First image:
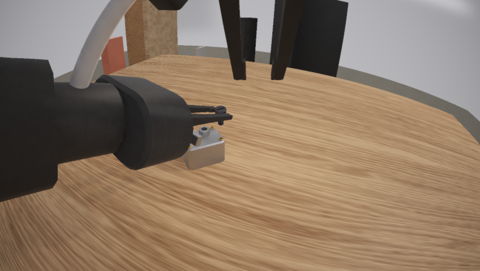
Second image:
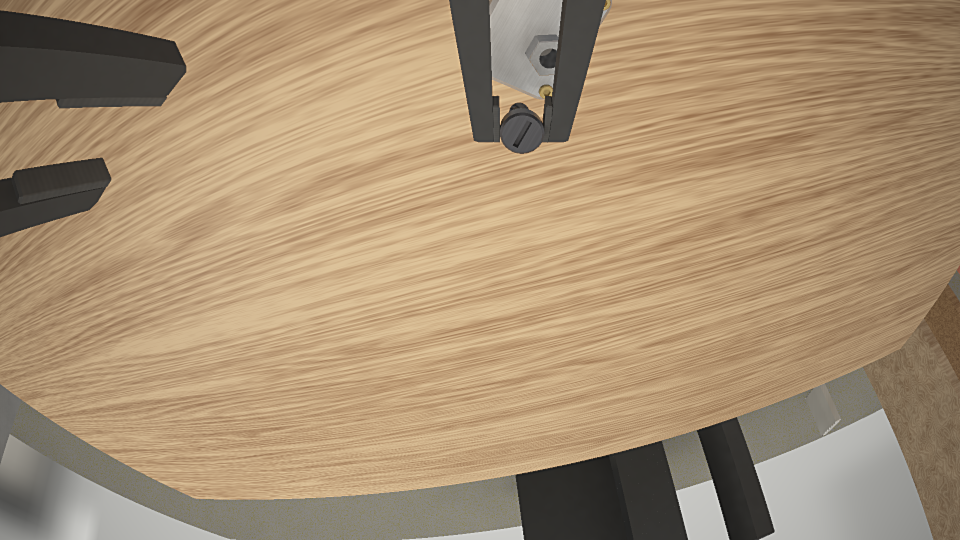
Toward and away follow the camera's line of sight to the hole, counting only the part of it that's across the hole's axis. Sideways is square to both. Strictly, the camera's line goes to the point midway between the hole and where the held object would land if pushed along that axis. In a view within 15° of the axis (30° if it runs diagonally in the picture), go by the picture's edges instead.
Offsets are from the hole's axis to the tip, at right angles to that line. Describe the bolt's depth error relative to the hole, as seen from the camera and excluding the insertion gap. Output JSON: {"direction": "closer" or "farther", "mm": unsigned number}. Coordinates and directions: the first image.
{"direction": "farther", "mm": 8}

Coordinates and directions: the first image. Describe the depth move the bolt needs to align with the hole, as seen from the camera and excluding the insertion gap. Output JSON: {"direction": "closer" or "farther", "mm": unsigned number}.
{"direction": "closer", "mm": 8}

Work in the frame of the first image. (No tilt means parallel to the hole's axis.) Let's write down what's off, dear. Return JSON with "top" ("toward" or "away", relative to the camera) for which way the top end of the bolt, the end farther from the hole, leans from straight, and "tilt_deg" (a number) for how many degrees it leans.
{"top": "toward", "tilt_deg": 12}

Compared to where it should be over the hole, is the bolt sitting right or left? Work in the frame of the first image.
right
